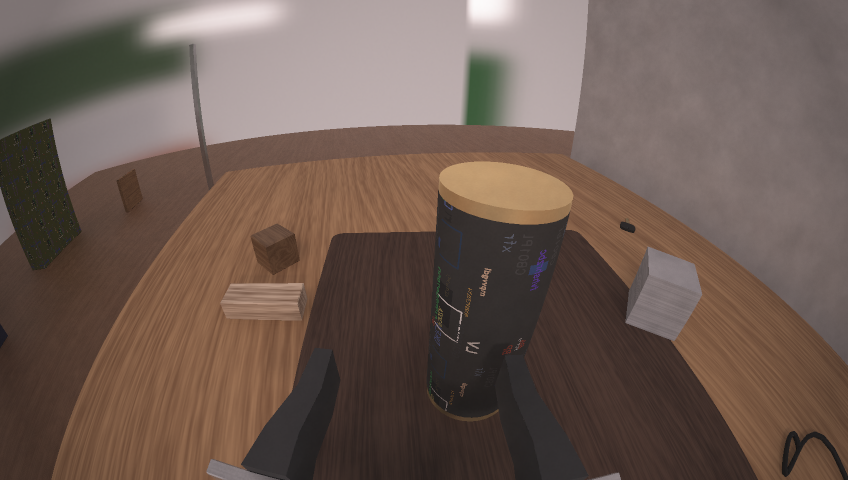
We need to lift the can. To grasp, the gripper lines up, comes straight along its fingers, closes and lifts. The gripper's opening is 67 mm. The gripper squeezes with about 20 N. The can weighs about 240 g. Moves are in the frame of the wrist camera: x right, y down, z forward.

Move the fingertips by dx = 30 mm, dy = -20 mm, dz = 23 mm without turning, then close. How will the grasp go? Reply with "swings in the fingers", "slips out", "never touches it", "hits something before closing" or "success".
success

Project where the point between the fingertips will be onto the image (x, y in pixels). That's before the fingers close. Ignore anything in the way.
[483, 311]

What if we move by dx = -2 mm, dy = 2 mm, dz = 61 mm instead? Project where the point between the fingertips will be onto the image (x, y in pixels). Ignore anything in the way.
[416, 333]

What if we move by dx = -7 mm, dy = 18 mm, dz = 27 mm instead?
[404, 382]

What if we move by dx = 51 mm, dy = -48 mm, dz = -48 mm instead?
[611, 256]

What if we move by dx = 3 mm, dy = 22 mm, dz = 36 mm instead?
[424, 382]

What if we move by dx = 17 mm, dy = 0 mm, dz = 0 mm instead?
[459, 370]

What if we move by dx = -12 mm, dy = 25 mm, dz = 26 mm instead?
[394, 395]

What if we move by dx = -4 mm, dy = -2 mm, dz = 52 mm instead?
[411, 331]
